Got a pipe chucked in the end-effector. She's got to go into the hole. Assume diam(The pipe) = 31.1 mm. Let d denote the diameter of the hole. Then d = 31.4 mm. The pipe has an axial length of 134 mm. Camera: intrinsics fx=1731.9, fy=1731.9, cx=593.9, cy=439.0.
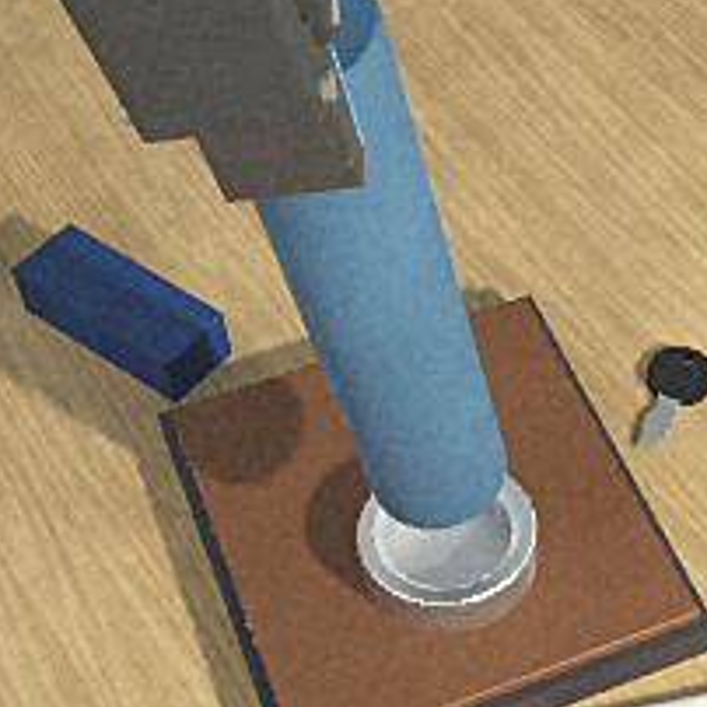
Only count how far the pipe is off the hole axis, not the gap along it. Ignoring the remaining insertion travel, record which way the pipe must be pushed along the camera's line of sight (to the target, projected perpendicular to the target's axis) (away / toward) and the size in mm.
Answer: Away, 4.6 mm
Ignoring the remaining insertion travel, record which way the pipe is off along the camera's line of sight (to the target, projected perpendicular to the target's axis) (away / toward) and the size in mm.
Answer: Toward, 4.6 mm
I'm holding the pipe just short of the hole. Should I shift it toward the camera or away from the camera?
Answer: I should shift it away from the camera.
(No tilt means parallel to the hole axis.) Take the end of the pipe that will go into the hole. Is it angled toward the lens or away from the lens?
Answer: Away from the lens
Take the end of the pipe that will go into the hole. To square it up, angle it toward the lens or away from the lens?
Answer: Toward the lens
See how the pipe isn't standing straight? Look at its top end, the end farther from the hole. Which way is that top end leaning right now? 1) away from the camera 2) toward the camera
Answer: 2
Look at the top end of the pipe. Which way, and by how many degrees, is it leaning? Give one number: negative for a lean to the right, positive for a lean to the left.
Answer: +7°
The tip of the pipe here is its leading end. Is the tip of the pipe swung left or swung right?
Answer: It's swung right.
